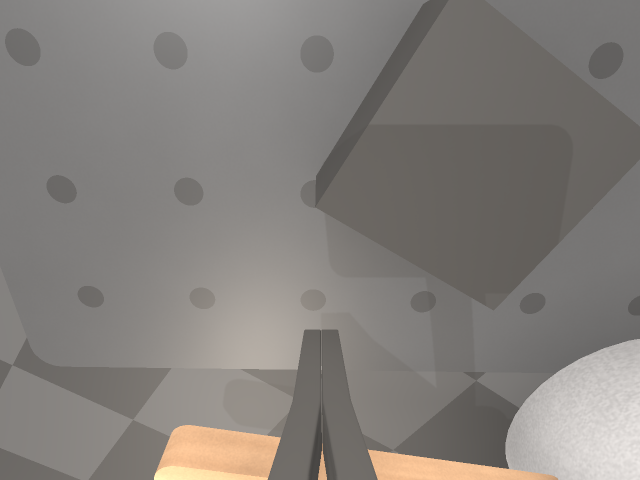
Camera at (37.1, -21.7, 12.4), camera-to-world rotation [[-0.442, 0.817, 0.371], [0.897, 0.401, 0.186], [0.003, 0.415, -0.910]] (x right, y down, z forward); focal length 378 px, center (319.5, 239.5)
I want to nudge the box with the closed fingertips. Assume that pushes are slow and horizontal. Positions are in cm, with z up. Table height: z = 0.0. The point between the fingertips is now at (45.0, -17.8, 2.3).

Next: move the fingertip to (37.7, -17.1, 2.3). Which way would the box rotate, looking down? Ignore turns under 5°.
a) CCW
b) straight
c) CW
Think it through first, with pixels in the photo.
The push goes from (321, 353) to (461, 171).
In the photo, it goes mostly up.
The center of mass is at (459, 161). Projected to the push's height, it's at (468, 167).
The push's line passes through the center of mass.
Pushing up, through the center of mass, slides it with almost no turn.
Answer: b

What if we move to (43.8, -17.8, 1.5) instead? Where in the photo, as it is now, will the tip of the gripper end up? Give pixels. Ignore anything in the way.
(336, 313)
